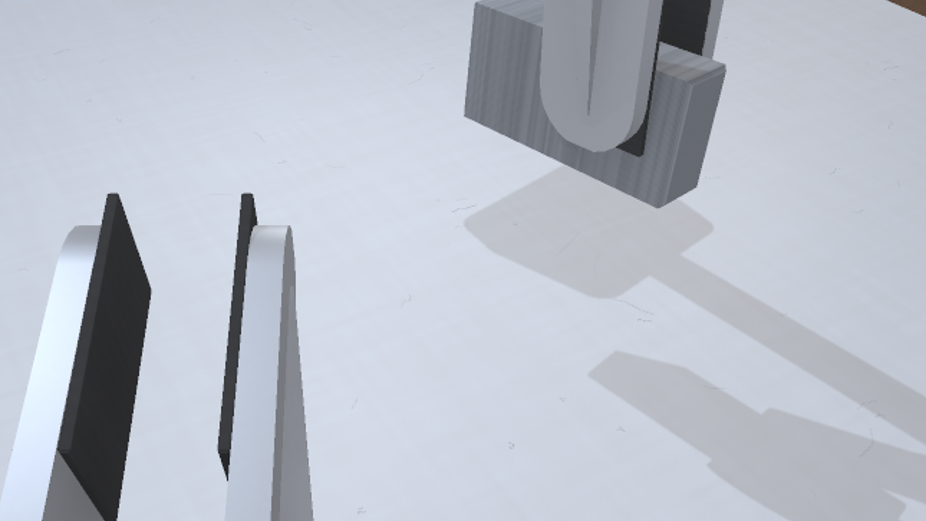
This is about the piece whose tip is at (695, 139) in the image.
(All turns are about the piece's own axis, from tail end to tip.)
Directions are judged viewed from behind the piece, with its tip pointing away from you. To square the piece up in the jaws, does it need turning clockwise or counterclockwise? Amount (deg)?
5 deg clockwise

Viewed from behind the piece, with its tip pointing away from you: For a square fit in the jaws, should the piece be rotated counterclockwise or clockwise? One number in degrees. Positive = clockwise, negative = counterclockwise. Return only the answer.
5

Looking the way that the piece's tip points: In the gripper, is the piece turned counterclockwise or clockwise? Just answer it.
counterclockwise

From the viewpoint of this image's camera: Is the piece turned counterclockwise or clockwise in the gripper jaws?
clockwise
